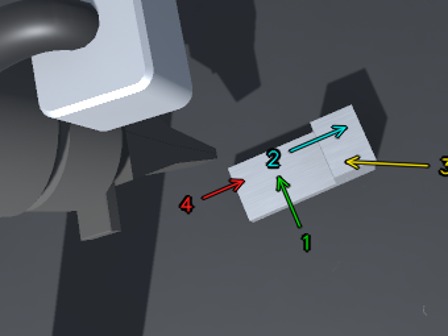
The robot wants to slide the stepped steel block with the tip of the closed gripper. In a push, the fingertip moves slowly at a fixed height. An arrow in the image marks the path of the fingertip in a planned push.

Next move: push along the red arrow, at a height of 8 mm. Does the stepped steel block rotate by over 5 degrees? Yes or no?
No
